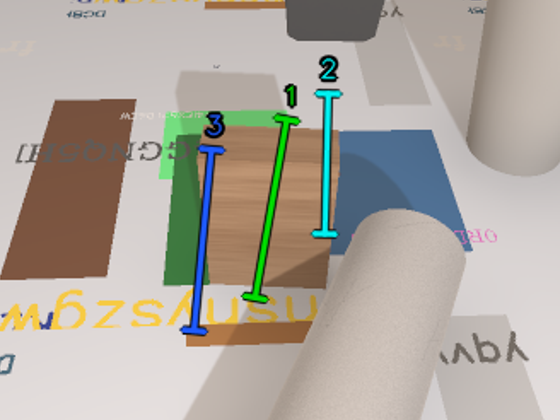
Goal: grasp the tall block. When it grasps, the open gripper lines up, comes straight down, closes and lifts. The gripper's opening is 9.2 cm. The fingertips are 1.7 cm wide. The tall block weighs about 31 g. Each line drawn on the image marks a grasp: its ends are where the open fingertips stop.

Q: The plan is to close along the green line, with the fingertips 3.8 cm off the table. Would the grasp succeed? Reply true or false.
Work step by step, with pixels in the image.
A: Open fingertips: (255, 297) and (286, 119)
Way in: clear.
The fingers overlap it by 2.5 cm from their tips.
Width at the pads: 1.8 cm
Once gripped, the pads press on it head-on.
Weight: about 31 g
Center of mass: (269, 212), 0.1 cm horizontally from the middle of where it's gripped
The pads can hold that.
Answer: true
